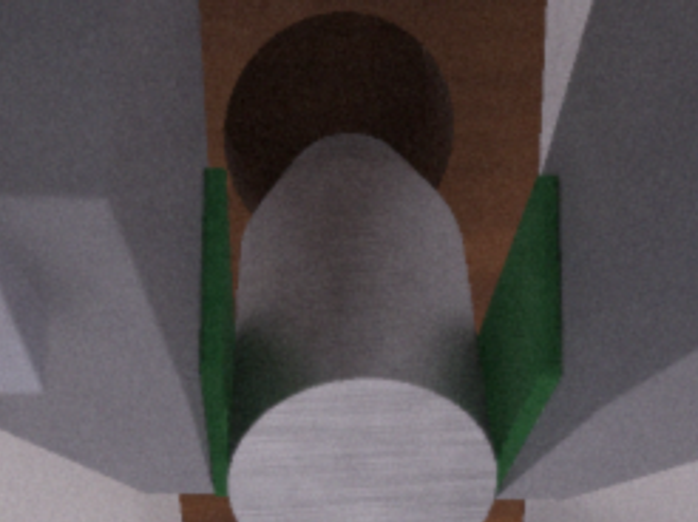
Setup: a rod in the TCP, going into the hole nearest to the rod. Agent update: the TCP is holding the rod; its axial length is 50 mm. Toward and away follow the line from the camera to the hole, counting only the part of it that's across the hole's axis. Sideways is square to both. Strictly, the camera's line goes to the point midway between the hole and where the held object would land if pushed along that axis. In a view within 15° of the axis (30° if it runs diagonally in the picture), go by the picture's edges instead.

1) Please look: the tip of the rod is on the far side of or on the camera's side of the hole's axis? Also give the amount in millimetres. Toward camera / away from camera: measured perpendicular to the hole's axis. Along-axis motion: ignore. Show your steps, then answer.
Leading end at [347, 195], hole at [339, 137]
Gap along the axis ≈ 2.2 mm
Pushed straight in, it lands at [345, 188]
Its miss has a component of 49.6 px away from the camera
Scale that way ≈ 8.82 px/mm
Offset = 49.6 / 8.82 = 5.6 mm
Answer: 5.6 mm to the far side
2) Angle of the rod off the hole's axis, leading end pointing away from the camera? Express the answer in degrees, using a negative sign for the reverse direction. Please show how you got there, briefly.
Leading end at [347, 195]
30 mm back along its center line: [355, 354]
If it were straight, that would be at [382, 304]
The difference has a component of 40.0 px away from the camera
At about 9.48 px/mm, that's 40.0 / 9.48 = 4.2 mm
Its rear end leans asin(4.2 / 30) = 8° that way, so its leading end points towards the camera
Answer: -8
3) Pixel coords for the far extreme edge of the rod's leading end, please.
[367, 249]
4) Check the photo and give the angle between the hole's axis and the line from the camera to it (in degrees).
18
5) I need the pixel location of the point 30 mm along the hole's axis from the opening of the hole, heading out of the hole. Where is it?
[373, 237]
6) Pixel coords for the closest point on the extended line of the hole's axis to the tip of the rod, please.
[341, 144]
